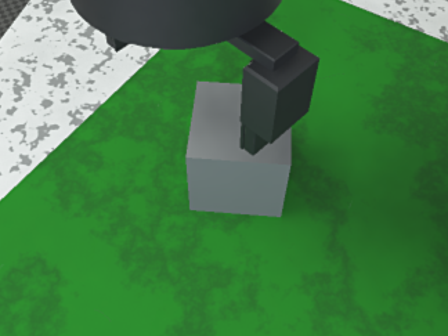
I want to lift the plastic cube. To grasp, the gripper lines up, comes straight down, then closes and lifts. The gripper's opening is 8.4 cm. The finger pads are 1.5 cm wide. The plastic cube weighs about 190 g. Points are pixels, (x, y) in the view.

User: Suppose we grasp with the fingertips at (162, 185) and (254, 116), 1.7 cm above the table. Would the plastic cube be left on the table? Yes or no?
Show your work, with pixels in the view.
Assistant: Way in: clear.
The fingers overlap it by 4.3 cm from their tips.
They meet a corner or a slope.
That's too steep for friction to hold.
Answer: Yes
